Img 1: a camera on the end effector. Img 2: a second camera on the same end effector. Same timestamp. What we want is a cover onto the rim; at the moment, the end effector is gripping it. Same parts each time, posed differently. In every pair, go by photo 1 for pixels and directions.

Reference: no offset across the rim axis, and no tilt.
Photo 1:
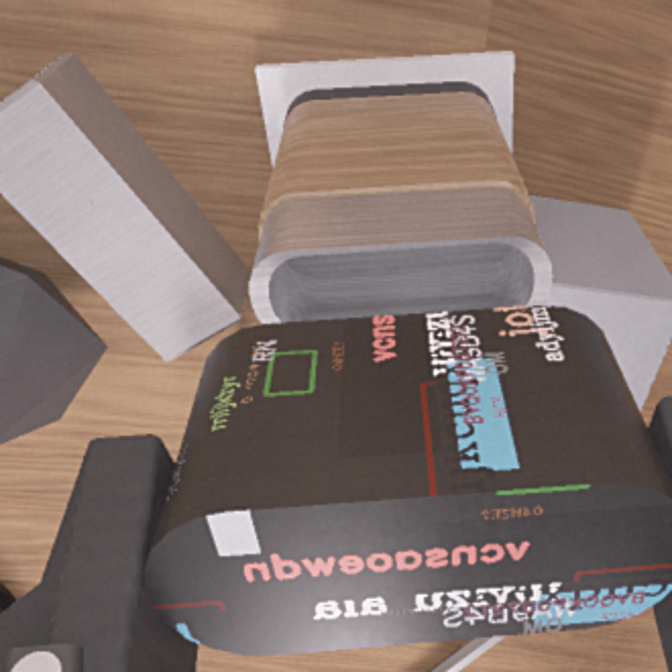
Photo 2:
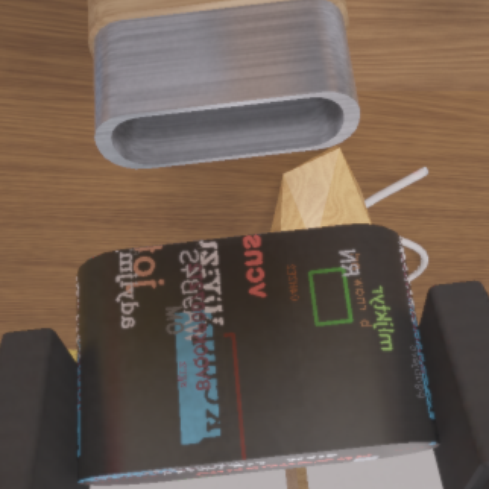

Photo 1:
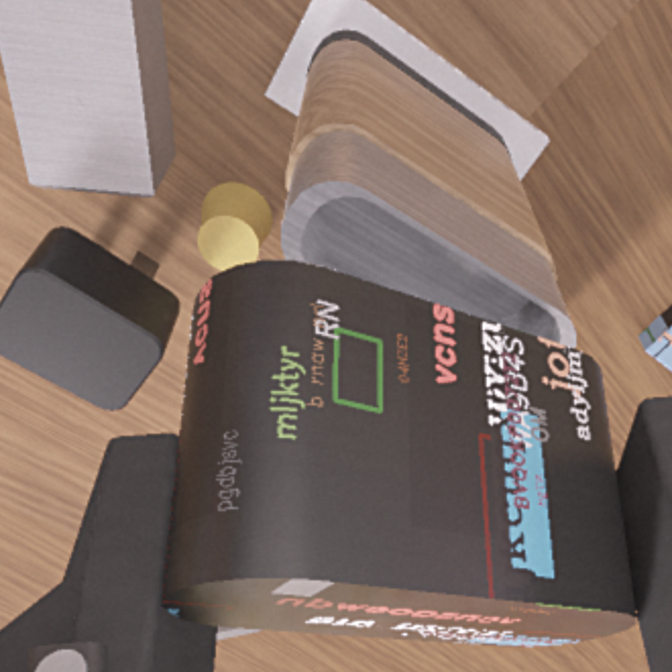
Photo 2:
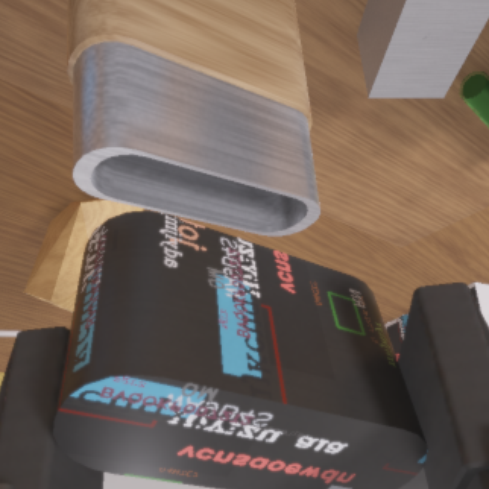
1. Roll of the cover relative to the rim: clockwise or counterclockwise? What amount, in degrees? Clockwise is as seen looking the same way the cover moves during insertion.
counterclockwise, 5°
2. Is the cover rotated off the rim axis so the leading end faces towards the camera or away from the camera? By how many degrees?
towards, 26°
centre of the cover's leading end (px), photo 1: [415, 354]

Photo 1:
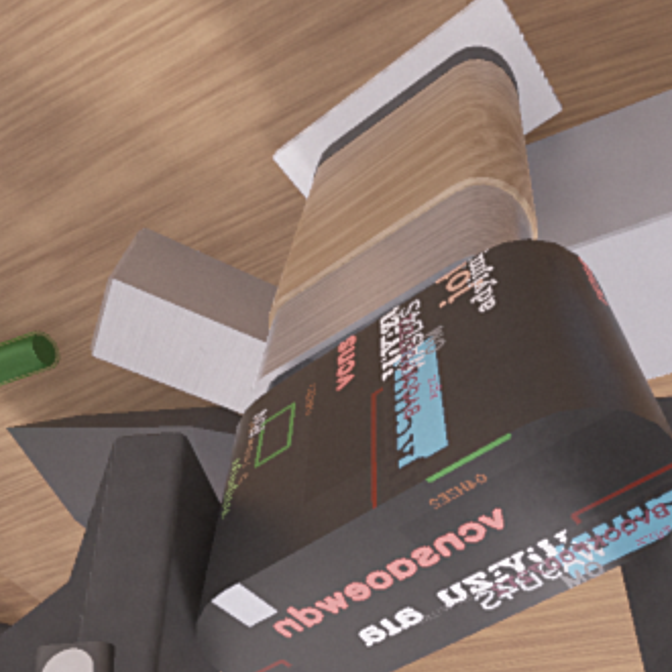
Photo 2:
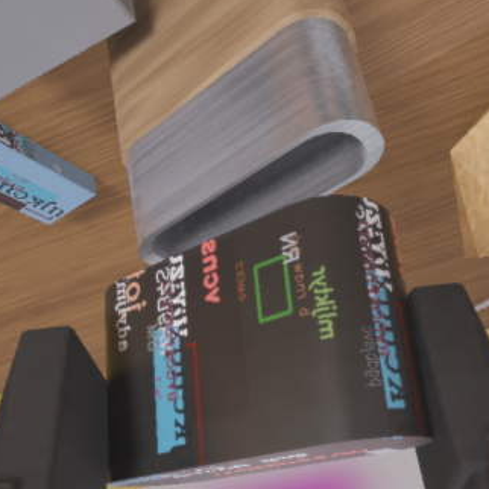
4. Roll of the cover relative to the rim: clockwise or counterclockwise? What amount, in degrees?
clockwise, 1°
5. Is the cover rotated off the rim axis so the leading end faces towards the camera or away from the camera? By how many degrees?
away, 4°
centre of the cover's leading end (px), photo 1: [413, 385]

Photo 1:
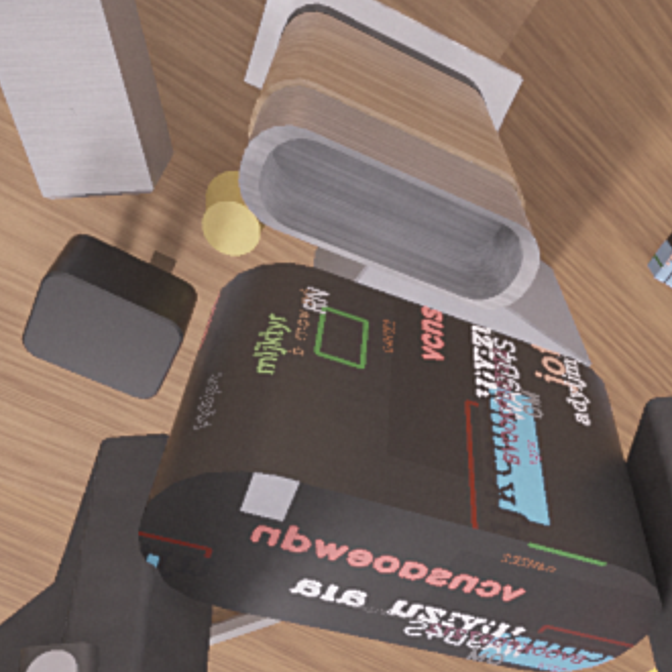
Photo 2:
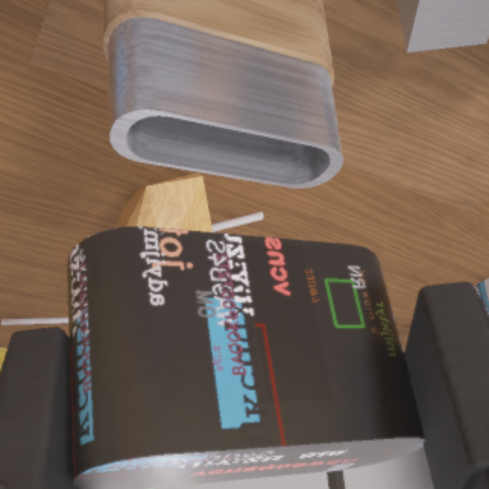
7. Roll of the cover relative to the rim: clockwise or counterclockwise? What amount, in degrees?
counterclockwise, 2°
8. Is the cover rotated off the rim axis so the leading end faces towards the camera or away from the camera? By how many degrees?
towards, 5°
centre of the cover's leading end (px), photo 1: [418, 377]

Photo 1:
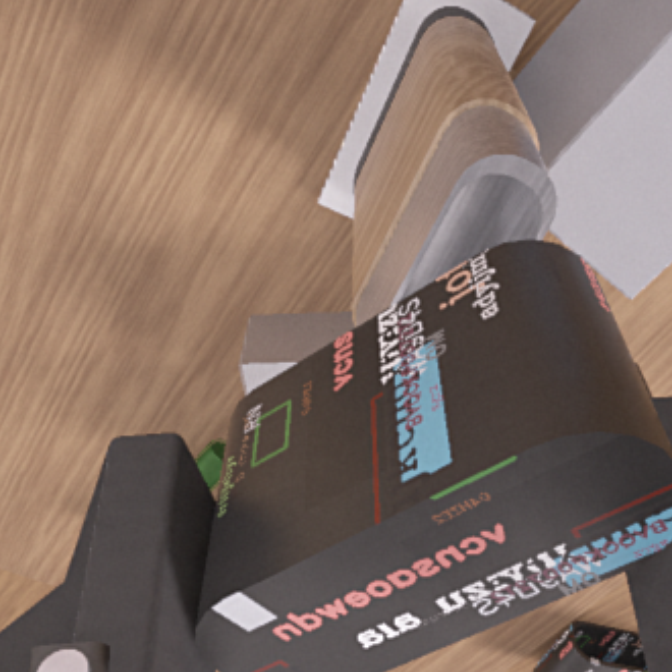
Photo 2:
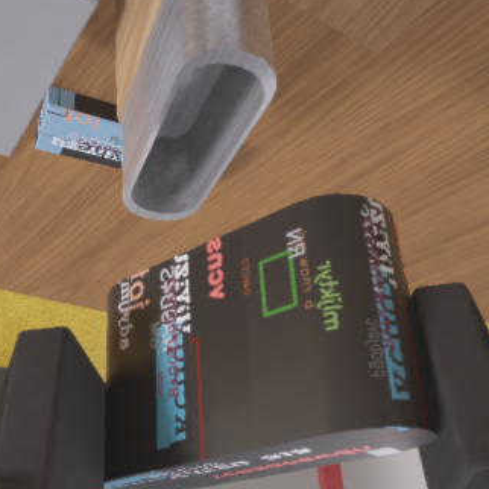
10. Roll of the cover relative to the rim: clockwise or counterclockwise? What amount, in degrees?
clockwise, 30°
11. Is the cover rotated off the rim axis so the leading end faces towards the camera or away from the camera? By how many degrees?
towards, 2°
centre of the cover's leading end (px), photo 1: [409, 379]
